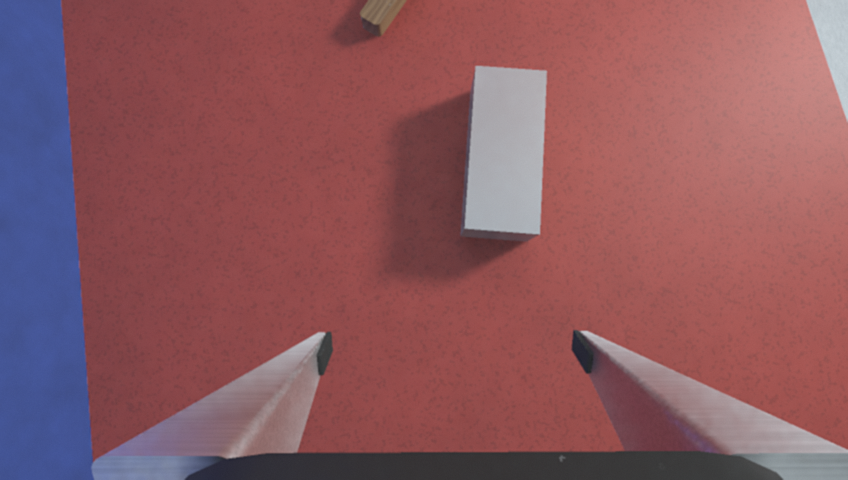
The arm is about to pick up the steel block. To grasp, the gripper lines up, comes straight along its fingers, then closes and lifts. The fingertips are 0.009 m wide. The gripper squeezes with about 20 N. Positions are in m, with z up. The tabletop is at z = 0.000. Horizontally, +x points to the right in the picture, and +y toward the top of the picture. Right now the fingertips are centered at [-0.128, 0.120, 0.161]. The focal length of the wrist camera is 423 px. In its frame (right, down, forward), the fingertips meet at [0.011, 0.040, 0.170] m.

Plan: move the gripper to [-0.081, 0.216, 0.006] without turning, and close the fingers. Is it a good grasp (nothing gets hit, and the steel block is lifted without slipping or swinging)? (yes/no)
no

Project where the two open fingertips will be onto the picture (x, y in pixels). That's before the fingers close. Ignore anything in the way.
[439, 197] and [560, 196]

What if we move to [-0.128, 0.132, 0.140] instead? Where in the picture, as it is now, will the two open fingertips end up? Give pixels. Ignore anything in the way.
[343, 308] and [554, 306]

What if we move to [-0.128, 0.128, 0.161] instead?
[333, 319] and [570, 317]

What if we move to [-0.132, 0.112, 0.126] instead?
[339, 350] and [539, 349]

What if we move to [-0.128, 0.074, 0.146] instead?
[336, 448] and [565, 447]

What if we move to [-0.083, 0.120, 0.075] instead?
[438, 327] and [598, 326]

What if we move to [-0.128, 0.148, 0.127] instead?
[349, 274] and [545, 273]

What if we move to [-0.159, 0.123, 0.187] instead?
[224, 337] and [506, 336]
